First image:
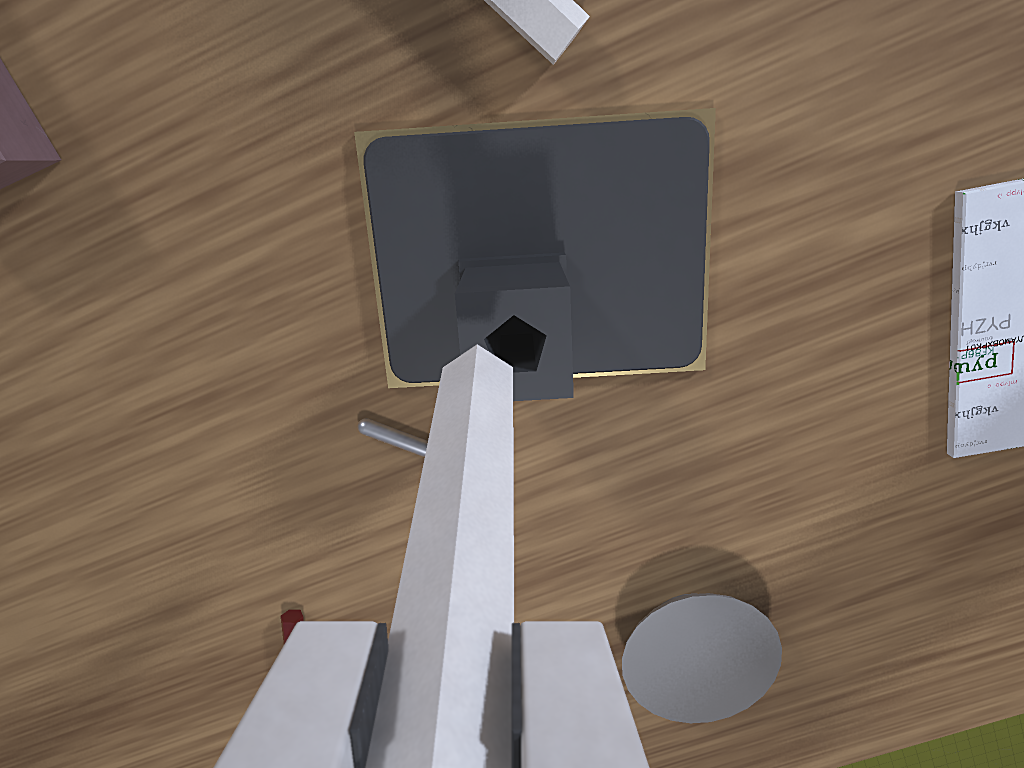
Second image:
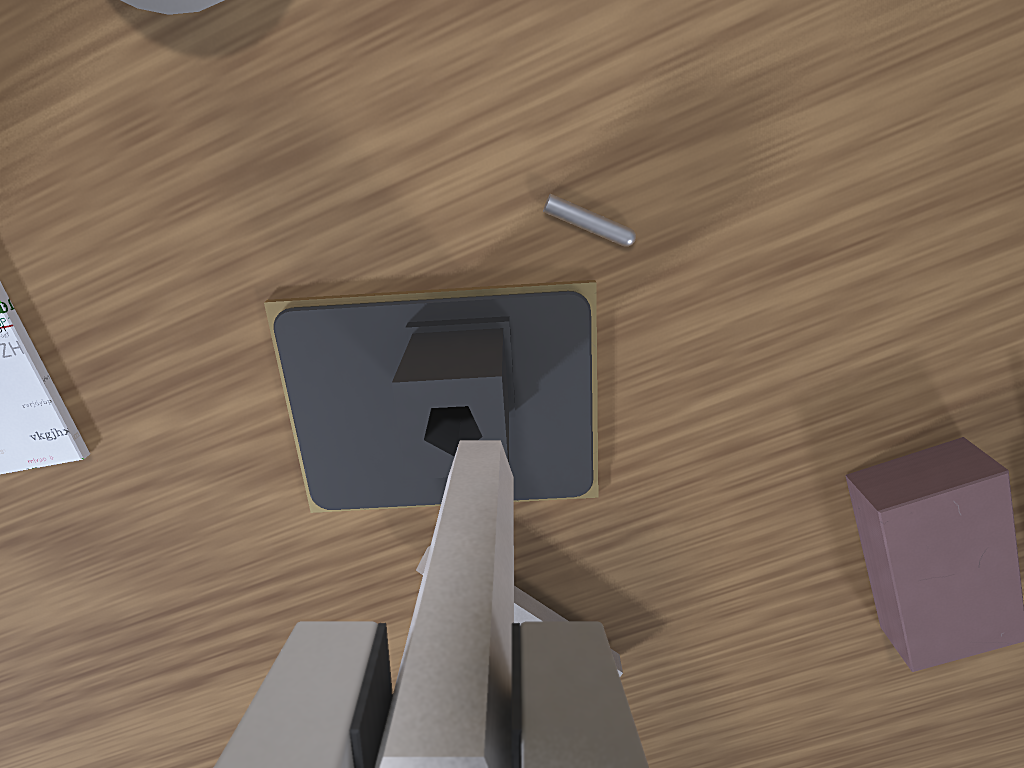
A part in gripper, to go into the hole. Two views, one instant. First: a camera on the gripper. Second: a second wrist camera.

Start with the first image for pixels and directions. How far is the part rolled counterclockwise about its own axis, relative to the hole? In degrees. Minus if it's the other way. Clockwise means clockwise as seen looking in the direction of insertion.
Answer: -4
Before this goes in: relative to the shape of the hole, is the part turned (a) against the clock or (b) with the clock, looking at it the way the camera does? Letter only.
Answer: b
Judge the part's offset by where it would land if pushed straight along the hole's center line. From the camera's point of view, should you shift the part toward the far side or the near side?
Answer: The near side
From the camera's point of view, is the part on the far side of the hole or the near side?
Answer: The far side
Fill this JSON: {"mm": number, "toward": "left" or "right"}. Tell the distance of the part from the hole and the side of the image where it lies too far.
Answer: {"mm": 8.3, "toward": "left"}
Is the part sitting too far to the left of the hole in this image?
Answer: Yes
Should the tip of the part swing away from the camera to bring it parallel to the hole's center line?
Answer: Yes
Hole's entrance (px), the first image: (515, 347)
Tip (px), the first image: (478, 377)
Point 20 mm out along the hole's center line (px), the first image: (516, 372)
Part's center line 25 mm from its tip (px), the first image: (472, 441)
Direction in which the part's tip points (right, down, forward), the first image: [0.00, -0.49, 0.87]
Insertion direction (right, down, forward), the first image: [0.00, -0.33, 0.94]
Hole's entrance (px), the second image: (452, 429)
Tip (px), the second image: (480, 467)
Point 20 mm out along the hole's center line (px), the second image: (445, 469)
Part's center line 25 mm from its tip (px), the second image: (474, 513)
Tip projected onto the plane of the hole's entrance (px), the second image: (483, 426)
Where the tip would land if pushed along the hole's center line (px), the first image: (482, 350)
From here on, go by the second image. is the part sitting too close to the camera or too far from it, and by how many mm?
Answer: too close to the camera, 2.2 mm
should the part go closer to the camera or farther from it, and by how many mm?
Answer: farther from the camera, 2.2 mm
